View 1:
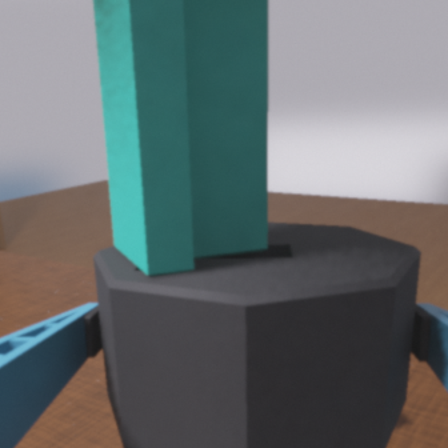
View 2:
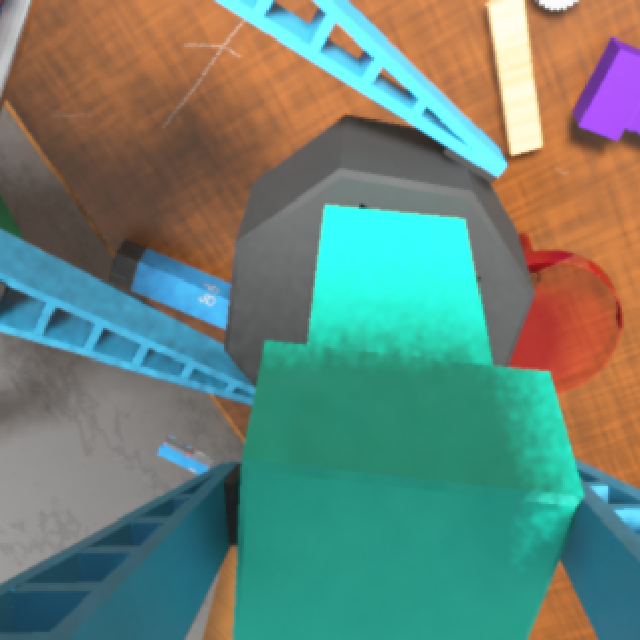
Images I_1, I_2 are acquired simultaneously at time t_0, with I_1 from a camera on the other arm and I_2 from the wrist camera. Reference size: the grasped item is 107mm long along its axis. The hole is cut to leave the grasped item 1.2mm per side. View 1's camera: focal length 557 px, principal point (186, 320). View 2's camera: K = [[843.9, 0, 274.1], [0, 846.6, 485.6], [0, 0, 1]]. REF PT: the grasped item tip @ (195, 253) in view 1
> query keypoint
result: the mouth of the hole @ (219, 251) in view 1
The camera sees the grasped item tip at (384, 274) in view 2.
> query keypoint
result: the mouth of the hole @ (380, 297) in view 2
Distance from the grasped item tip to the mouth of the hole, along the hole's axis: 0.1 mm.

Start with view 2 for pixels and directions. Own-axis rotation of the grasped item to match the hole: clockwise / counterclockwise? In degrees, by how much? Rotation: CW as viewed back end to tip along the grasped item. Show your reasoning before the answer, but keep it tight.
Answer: Across its tip, its midline runs from (321, 268) to (447, 281)
Matched to the hole, that would run from (331, 242) to (435, 306)
So it's rolled about 27° counterclockwise
So: Clockwise, 27 degrees

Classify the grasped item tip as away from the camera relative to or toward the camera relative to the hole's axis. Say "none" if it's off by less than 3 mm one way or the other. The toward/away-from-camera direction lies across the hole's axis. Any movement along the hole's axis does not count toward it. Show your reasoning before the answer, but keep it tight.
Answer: View 2: tip at (384, 274), hole at (380, 297)
View 1: tip at (195, 253), hole at (219, 251)
Let g be the gap along the axis, d the offset away from view 2's camera, and s the offset to the right in view 2
s ≈ 1.0 mm
In view 2 it looks -5.4 mm out along the axis: 0.46 g + 0.89 d = -5.4
In view 1 it looks -0.4 mm out along the axis: 0.98 g + 0.11 d + 0.19 s = -0.4
Solving: g = 0.1 mm, d = -6.1 mm
So: Toward

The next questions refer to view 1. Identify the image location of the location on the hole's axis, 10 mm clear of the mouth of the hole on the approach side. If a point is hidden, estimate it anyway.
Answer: (218, 210)

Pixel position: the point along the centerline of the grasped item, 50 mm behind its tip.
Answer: (186, 24)

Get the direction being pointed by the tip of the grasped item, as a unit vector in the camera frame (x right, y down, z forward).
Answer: [0.04, 0.94, 0.34]

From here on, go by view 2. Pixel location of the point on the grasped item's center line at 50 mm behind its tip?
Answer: (385, 387)

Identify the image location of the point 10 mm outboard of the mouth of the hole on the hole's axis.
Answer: (380, 316)

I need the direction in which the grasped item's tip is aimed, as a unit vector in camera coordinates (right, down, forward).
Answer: [0.10, -0.64, 0.76]

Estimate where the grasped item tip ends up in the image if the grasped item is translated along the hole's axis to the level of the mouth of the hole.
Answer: (384, 274)

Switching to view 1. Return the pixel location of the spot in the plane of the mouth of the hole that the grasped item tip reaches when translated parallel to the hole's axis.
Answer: (195, 254)
